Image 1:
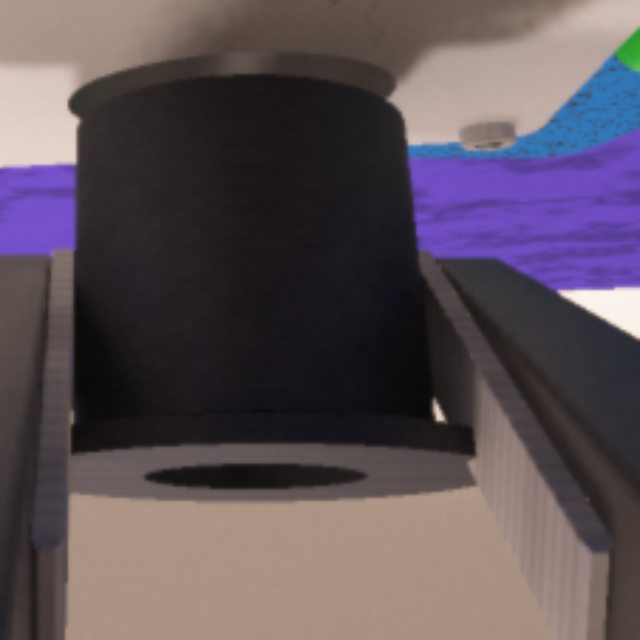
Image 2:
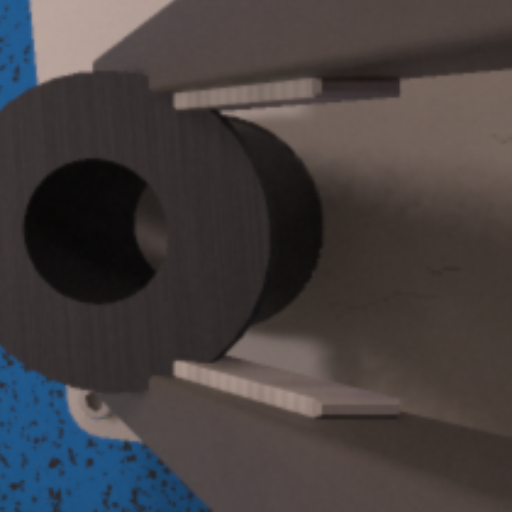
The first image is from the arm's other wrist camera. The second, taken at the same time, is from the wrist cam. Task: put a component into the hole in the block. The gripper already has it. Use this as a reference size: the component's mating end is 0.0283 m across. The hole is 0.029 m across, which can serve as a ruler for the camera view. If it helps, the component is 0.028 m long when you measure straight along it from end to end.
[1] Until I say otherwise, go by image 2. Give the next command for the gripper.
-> Swing the component's rear end 6° away from the camera, pivoting on its leading end. Shift the component 1 mm up in the image and 1 mm away from the camera. Then push it straight in.
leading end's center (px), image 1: [238, 134]
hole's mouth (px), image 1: [230, 98]
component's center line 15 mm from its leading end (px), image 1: [246, 310]
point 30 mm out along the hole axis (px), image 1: [258, 462]
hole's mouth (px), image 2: [207, 220]
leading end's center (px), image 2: [201, 225]
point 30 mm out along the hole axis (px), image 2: [66, 236]
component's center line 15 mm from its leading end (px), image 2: [145, 228]
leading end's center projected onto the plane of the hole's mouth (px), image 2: [216, 223]
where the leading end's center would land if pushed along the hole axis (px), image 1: [235, 95]

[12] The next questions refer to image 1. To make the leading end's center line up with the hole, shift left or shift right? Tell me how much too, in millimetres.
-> 0 mm

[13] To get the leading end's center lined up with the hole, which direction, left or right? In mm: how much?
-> 0 mm

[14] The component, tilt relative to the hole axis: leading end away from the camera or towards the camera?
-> away

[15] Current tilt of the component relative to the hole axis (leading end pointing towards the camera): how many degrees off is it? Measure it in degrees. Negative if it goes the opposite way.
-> -6
